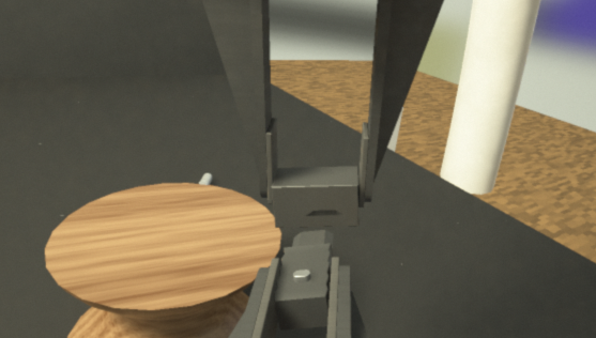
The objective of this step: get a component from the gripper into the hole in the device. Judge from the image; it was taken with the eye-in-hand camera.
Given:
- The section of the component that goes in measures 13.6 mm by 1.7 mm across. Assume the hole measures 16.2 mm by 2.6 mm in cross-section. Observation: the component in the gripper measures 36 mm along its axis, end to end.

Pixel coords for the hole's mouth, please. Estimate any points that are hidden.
(324, 213)
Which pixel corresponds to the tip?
(313, 232)
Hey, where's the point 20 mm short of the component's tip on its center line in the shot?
(308, 272)
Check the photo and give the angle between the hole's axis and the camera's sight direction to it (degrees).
33
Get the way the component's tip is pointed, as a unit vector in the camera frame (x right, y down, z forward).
[0.00, -0.34, 0.94]
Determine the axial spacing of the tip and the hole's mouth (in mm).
26
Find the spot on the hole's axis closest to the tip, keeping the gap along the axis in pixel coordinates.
(320, 254)
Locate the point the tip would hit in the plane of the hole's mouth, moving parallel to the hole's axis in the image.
(318, 193)
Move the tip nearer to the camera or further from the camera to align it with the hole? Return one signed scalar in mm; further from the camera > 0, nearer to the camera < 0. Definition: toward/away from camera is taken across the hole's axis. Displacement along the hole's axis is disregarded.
+9
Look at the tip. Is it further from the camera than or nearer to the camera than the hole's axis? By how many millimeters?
9 mm nearer
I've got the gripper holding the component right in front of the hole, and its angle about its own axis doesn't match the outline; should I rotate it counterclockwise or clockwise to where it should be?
Rotate it 5° clockwise.
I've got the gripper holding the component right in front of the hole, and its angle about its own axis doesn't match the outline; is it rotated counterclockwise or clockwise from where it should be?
It's rotated 5° counterclockwise from where it should be.
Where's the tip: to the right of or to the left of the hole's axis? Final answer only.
Left
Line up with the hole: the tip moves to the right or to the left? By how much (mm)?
3 mm right
